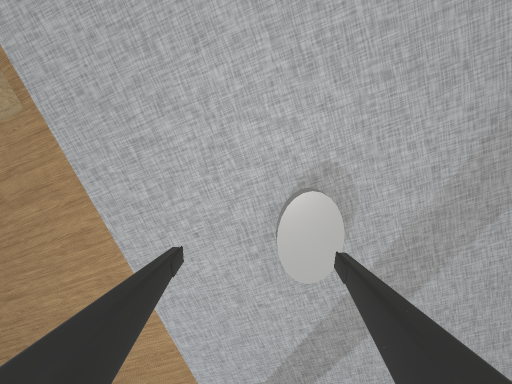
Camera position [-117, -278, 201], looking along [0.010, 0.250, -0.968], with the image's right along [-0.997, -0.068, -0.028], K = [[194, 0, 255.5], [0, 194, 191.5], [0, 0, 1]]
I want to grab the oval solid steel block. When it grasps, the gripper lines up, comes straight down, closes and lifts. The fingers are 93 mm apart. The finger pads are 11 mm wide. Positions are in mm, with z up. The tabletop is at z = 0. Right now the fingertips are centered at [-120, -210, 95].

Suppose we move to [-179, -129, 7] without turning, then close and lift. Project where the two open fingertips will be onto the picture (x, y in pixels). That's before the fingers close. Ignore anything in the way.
[265, 276] and [346, 279]

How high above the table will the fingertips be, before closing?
7 mm

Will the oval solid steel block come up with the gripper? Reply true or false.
false
